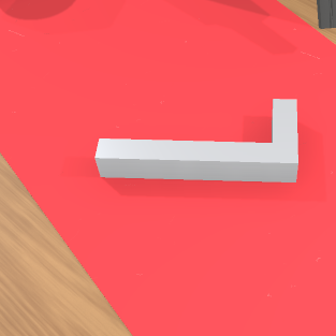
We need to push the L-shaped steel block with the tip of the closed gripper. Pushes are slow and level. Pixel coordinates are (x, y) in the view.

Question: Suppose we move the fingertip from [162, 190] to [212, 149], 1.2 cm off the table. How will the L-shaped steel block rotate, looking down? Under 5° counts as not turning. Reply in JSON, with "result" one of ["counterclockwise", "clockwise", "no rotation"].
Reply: {"result": "clockwise"}
